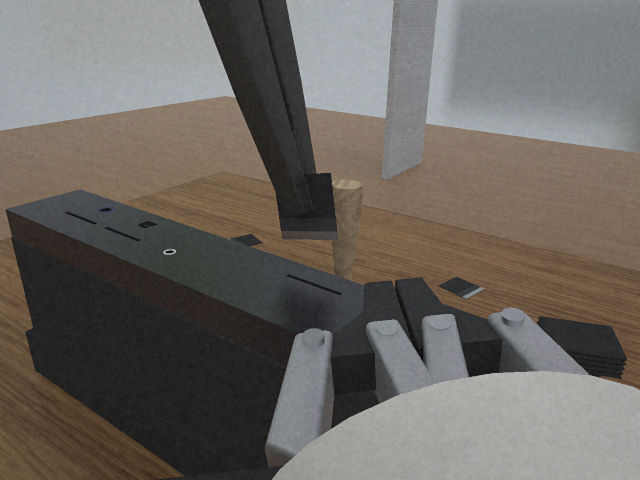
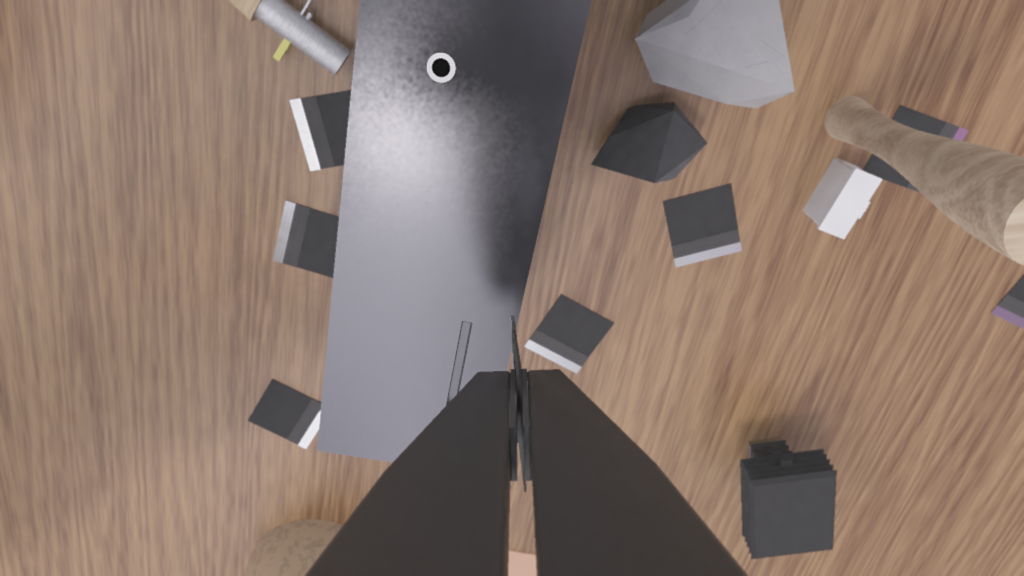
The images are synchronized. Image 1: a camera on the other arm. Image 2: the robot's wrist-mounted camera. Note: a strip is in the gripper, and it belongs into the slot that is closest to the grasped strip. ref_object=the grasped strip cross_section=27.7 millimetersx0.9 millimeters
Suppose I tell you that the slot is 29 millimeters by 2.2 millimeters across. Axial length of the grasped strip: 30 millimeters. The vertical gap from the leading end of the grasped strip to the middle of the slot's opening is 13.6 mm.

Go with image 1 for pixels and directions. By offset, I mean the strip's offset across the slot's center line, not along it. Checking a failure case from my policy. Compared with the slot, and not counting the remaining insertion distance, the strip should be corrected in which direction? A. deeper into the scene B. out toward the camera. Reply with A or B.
B

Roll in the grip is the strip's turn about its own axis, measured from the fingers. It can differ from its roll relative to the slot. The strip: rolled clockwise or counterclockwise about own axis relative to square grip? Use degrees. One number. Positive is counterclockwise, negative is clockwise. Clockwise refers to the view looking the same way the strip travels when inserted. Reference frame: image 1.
0

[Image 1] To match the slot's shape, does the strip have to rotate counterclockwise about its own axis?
No

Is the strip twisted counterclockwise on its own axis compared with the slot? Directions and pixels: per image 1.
Yes

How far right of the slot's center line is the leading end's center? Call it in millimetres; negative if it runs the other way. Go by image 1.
-1.8

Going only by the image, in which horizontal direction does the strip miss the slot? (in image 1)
Leftward

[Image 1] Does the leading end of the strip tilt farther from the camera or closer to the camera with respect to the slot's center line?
Closer

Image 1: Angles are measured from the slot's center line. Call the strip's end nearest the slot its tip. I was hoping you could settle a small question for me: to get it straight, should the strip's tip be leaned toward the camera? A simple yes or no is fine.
No
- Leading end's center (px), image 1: [309, 239]
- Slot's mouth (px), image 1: [313, 283]
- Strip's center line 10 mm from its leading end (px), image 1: [306, 218]
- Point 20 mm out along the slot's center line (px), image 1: [313, 241]
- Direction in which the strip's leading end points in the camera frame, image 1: [0.11, 0.95, 0.30]
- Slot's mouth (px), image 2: [457, 370]
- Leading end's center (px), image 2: [514, 370]
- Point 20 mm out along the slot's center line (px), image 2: [452, 416]
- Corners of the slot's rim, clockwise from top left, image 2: [462, 322], [471, 323], [453, 415], [445, 414]
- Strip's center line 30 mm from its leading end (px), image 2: [522, 430]
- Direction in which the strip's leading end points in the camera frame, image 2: [-0.05, -0.29, 0.96]
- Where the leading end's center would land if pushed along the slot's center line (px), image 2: [514, 341]
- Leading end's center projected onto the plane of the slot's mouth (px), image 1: [309, 266]
